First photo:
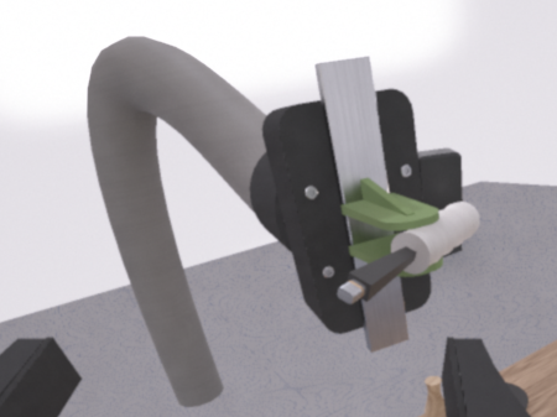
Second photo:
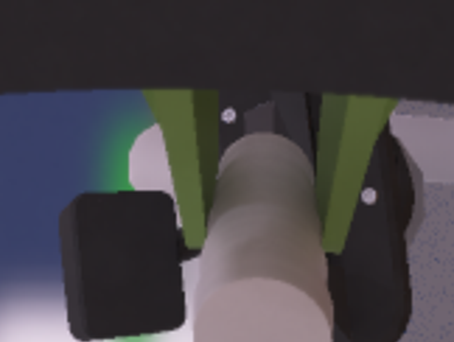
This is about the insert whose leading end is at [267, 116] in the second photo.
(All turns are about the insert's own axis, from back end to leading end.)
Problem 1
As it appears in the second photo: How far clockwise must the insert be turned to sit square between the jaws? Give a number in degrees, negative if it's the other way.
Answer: 24.9
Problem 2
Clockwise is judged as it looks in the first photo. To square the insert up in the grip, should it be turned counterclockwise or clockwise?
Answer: Counterclockwise
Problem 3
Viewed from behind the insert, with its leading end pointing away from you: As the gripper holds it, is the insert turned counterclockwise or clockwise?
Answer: Counterclockwise
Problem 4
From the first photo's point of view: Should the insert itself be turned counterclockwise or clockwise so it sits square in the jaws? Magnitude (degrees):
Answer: 24.9 deg counterclockwise
